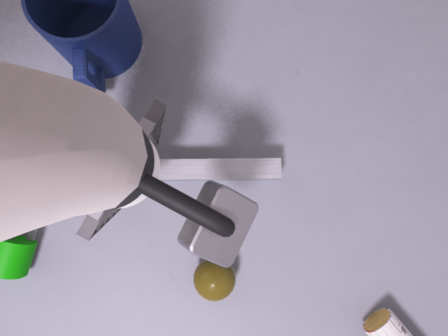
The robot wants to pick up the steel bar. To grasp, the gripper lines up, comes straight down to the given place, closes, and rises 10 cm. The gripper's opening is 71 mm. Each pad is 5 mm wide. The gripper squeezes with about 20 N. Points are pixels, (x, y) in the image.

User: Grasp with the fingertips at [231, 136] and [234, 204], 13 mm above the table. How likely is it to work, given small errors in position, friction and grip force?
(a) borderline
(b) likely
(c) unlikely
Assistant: b
